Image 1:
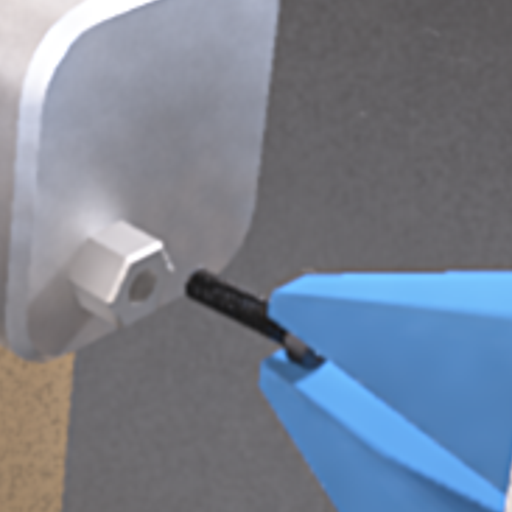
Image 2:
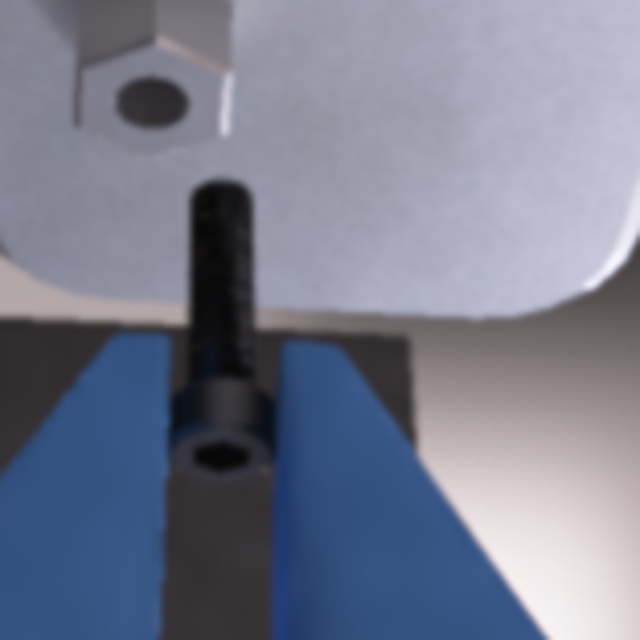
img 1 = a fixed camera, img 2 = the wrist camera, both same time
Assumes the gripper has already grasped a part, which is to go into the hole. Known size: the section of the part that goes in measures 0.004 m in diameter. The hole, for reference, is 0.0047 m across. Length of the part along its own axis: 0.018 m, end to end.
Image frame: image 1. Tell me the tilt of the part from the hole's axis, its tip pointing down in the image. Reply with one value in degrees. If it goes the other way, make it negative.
2

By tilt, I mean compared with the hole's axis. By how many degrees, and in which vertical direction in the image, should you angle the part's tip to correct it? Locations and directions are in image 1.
2° up

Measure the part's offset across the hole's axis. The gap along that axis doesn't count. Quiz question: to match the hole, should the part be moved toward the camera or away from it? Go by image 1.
Away from it

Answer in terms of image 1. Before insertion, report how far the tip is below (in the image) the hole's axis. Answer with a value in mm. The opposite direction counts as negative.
-3

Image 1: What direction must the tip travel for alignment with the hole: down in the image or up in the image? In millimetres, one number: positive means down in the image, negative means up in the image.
3

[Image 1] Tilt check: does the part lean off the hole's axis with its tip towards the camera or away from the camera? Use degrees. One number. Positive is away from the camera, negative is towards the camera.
-2
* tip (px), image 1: (194, 282)
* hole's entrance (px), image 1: (142, 286)
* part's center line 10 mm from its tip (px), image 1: (264, 317)
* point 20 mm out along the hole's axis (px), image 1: (273, 362)
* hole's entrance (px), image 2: (151, 103)
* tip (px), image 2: (221, 197)
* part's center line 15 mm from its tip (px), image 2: (221, 407)
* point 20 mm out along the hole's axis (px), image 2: (140, 359)
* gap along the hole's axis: 8 mm
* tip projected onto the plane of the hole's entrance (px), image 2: (223, 106)
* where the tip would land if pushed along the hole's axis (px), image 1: (145, 254)

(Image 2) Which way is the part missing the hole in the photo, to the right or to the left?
It's missing it to the right.

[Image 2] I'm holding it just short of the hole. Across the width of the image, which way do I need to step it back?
To the left.
